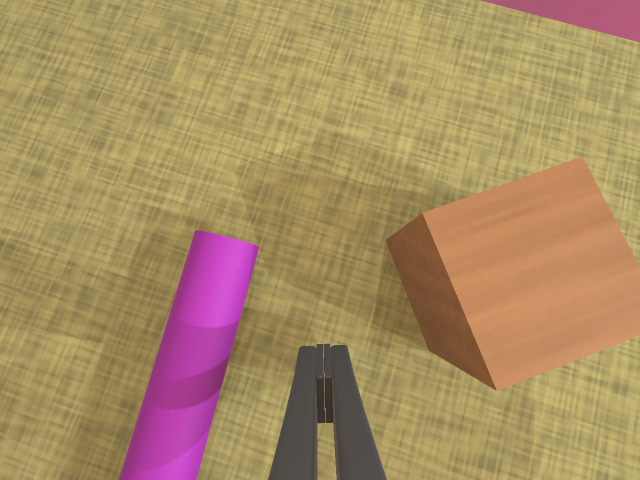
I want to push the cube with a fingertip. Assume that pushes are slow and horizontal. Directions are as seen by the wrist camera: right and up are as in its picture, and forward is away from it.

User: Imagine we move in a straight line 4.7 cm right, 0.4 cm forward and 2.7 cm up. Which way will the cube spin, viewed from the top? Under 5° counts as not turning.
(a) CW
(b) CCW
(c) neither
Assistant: c

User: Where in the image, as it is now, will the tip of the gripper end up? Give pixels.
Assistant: (440, 291)

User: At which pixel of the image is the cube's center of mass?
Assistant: (491, 271)

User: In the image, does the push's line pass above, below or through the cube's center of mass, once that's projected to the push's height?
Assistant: Through it
